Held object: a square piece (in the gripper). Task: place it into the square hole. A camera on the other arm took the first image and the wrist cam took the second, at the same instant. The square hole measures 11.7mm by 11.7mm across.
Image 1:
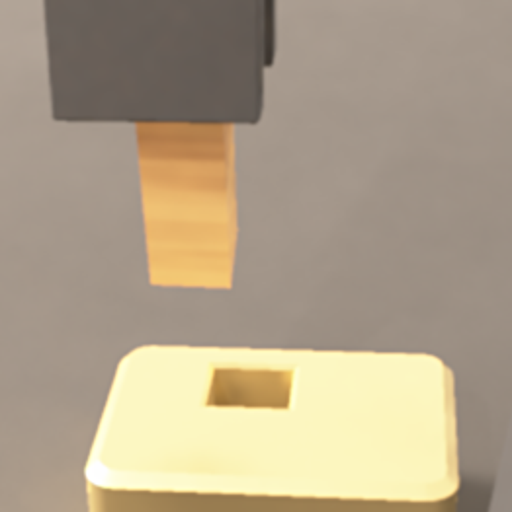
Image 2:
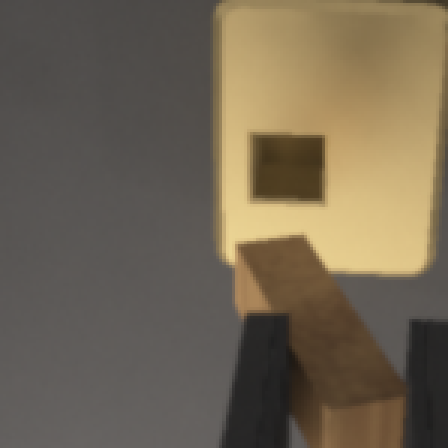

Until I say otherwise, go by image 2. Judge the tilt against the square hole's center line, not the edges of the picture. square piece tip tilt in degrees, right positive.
-21

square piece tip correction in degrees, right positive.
21

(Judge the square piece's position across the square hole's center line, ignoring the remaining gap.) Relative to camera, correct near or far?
Near

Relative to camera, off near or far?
Far

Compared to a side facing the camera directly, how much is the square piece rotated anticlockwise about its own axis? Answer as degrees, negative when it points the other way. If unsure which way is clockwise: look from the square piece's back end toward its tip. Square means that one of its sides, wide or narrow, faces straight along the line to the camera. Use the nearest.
-26
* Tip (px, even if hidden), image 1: (194, 260)
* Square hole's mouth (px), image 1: (250, 385)
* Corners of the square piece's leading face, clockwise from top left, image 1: (164, 234), (232, 237), (226, 287), (156, 284)
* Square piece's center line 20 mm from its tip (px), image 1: (187, 149)
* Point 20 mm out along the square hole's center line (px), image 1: (249, 255)
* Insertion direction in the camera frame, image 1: [0.02, 0.86, 0.52]
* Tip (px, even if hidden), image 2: (268, 267)
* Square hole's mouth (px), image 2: (287, 169)
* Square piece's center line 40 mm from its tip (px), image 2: (359, 424)
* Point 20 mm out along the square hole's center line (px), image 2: (276, 228)
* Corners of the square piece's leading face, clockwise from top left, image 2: (237, 244), (298, 235), (297, 290), (238, 299)
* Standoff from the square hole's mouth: 18.4 mm
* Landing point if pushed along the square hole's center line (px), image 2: (278, 210)
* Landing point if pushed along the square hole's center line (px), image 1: (198, 378)

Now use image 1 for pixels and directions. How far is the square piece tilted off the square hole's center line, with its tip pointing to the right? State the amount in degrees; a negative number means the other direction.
1
